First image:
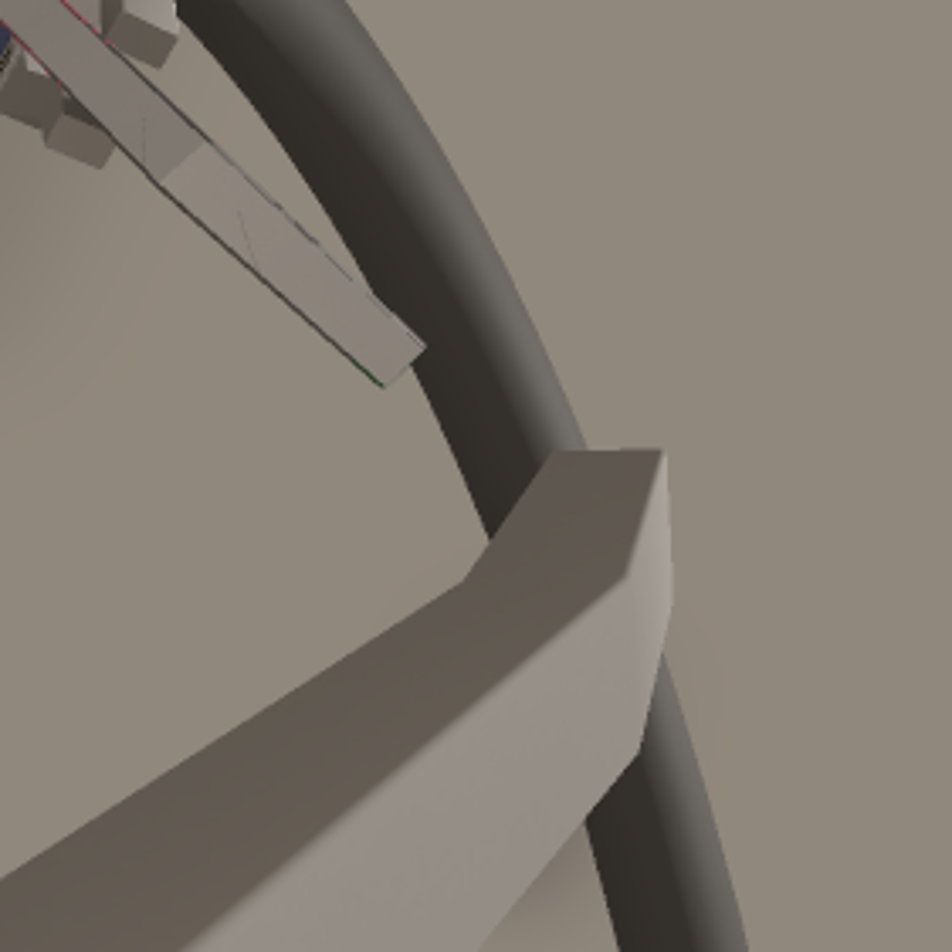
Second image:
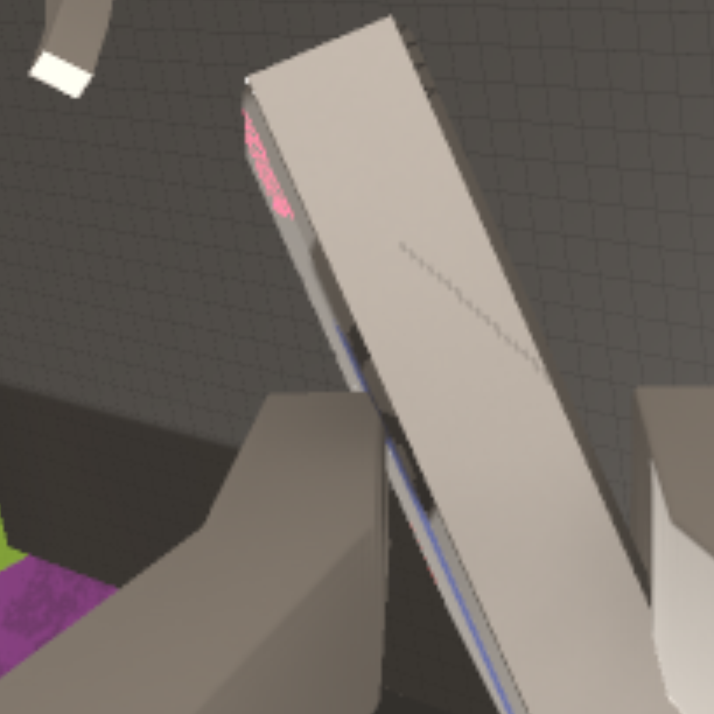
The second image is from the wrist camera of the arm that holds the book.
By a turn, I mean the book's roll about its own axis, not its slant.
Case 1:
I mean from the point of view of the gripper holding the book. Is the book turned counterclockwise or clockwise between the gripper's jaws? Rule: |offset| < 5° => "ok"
Counterclockwise

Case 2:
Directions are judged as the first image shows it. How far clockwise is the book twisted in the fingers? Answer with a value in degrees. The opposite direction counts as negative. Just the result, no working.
22.9

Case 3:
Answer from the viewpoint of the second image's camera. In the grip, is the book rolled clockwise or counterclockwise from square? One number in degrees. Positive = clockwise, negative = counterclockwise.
-22.9

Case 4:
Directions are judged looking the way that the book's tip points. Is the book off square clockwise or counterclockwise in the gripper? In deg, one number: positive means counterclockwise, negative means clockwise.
22.9

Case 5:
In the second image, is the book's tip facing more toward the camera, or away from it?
Away
